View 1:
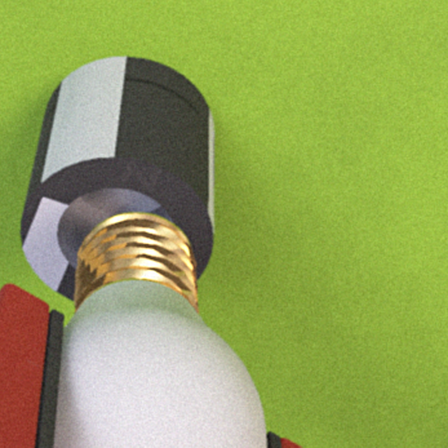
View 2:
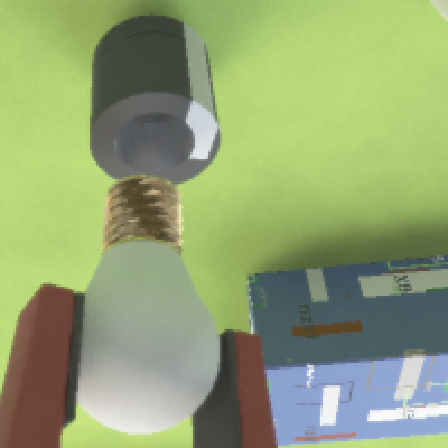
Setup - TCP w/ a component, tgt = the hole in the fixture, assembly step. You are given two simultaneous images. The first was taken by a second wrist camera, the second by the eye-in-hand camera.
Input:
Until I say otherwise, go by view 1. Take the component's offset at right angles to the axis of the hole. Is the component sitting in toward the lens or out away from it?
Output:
in
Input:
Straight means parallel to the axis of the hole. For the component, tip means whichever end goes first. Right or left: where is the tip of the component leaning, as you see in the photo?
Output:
left
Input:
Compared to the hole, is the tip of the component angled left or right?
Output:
Left.
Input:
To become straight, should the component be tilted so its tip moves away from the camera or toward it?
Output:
It should be tilted so its tip moves toward the camera.
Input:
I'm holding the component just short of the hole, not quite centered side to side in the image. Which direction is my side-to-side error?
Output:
Rightward.
